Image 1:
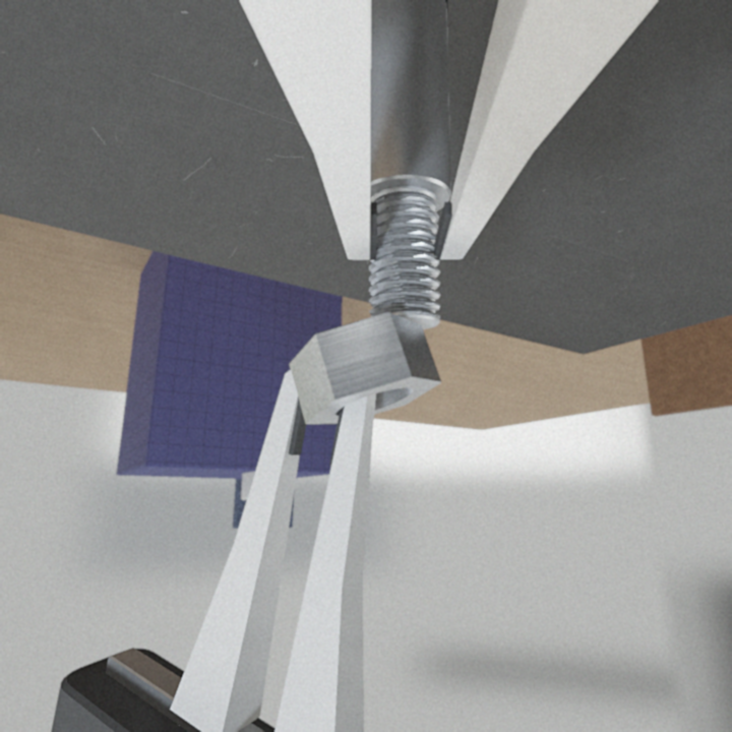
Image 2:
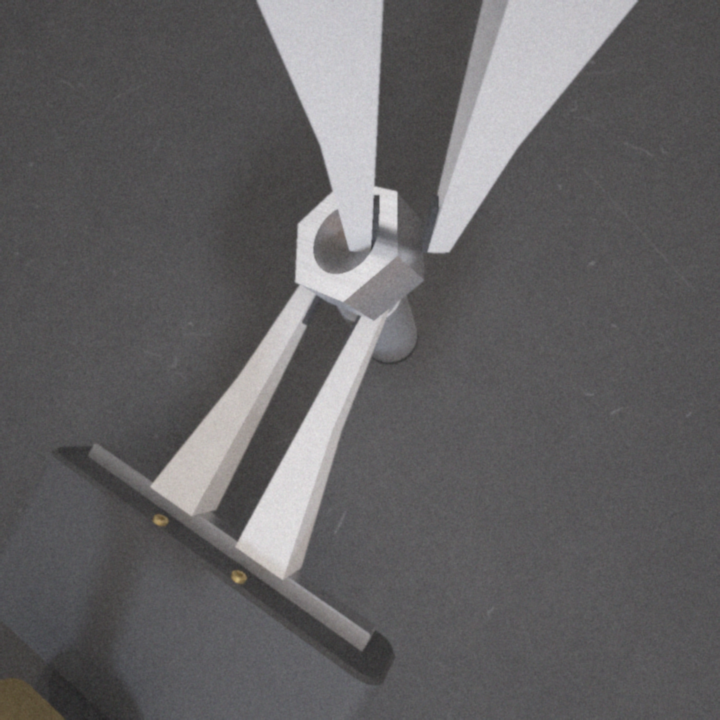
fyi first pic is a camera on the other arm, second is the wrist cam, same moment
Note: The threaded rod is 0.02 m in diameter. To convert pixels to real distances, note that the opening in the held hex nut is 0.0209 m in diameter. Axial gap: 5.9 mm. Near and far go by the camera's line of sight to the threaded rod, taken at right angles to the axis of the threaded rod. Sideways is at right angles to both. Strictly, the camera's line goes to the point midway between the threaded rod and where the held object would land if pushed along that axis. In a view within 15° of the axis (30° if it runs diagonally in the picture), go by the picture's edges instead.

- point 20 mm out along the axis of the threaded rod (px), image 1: [405, 396]
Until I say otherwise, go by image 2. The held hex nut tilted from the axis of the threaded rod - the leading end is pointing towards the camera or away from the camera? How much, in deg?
towards, 8°
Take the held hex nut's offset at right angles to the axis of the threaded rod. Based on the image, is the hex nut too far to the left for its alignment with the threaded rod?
No
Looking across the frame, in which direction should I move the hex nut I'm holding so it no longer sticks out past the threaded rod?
To the left.
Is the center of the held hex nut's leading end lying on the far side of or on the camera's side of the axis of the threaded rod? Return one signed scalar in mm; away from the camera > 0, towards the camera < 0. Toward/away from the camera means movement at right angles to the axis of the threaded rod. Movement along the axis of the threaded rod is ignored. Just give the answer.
-12.7
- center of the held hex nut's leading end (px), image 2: [374, 263]
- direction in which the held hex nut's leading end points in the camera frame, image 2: [0.51, 0.25, 0.83]
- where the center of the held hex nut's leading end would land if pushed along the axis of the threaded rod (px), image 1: [355, 321]
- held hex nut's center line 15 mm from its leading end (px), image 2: [348, 241]
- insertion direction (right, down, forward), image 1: [0.00, -0.99, 0.13]
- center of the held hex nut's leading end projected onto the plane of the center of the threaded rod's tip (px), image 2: [377, 271]
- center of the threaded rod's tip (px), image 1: [404, 324]
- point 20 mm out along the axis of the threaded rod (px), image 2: [330, 213]
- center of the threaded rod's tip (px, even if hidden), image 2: [346, 246]
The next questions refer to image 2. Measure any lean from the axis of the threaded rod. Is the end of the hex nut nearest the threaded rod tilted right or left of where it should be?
right
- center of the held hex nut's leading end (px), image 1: [355, 343]
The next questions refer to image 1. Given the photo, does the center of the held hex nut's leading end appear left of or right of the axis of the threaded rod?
left
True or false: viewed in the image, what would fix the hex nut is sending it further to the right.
True
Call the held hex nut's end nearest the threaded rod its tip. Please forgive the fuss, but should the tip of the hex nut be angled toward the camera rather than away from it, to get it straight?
Yes
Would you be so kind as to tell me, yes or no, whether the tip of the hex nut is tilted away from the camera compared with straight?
Yes
